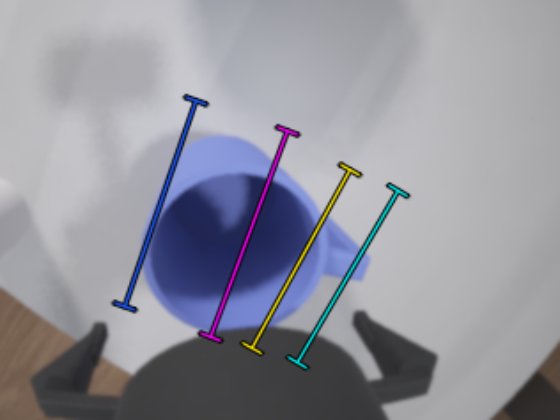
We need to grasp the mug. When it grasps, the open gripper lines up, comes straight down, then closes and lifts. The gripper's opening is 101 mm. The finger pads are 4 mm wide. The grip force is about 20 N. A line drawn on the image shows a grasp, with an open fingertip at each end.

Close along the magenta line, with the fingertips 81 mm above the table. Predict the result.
It's held firmly, and lifts cleanly.
